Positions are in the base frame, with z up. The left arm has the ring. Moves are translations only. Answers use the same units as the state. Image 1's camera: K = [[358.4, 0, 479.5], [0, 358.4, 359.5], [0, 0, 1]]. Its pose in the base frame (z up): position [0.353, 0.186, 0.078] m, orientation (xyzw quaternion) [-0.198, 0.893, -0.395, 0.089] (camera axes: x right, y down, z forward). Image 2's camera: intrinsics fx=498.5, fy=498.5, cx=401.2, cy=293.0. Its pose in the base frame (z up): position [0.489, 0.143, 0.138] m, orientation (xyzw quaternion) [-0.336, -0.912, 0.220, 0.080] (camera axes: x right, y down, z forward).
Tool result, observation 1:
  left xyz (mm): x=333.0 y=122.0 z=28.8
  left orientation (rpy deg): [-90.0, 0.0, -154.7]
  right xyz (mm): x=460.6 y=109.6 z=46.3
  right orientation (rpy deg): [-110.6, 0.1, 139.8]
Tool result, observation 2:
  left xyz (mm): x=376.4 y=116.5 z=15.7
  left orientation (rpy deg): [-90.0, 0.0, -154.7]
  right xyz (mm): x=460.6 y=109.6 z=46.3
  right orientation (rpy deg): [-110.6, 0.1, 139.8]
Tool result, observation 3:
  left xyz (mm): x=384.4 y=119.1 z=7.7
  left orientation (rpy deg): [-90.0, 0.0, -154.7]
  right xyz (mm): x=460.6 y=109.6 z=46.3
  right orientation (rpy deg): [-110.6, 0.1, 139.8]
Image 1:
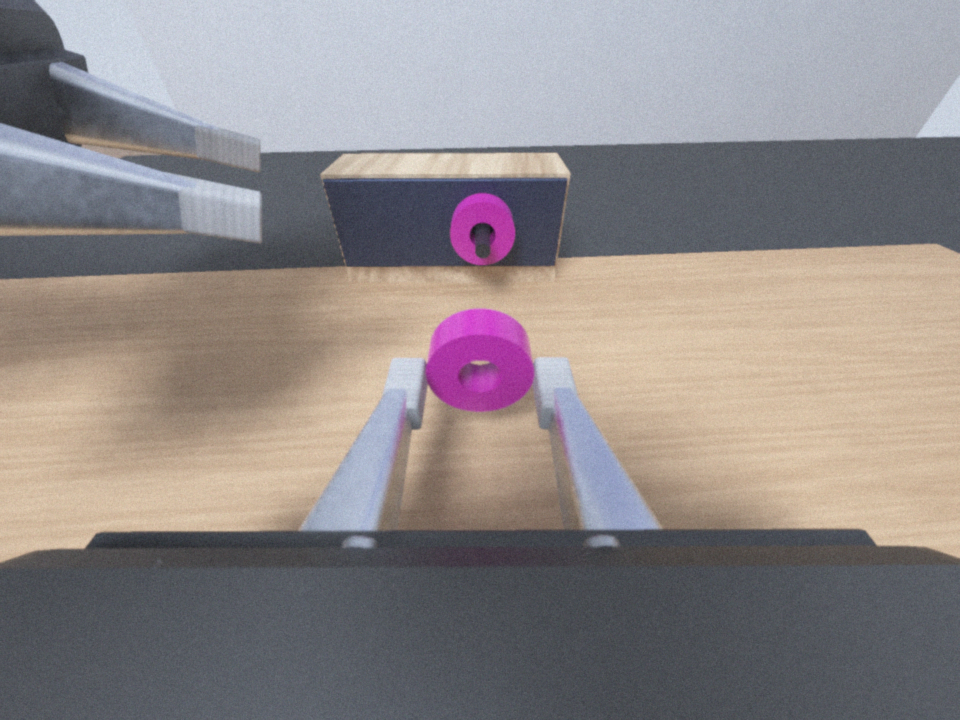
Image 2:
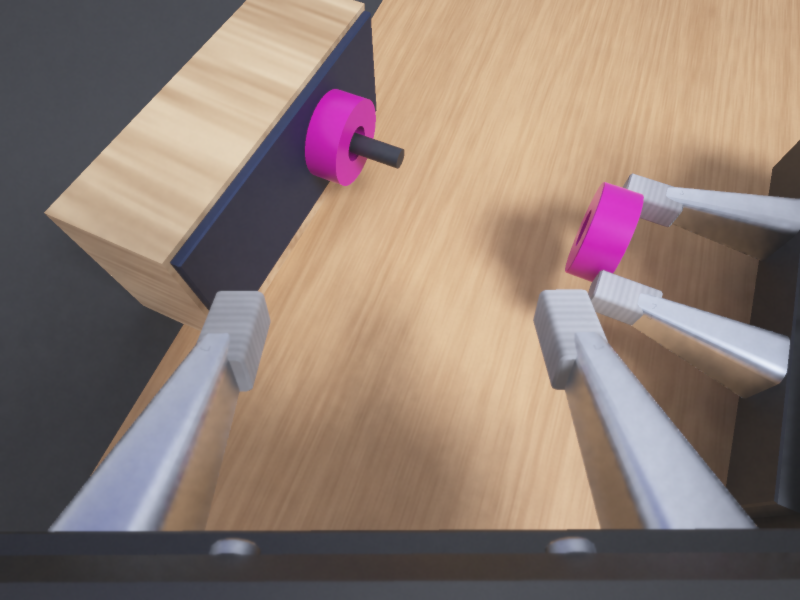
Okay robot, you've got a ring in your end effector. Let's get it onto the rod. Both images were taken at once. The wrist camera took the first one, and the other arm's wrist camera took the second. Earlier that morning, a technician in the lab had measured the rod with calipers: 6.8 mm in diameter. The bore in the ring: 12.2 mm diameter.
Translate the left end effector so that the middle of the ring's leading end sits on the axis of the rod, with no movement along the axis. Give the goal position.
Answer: x=383.2 y=118.5 z=8.7
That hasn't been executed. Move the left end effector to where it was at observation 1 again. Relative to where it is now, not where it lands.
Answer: x=-51.4 y=2.9 z=21.1
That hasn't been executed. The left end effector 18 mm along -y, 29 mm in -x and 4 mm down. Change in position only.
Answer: x=-29.0 y=-18.0 z=-4.0
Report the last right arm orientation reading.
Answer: [-110.6, 0.1, 139.8]
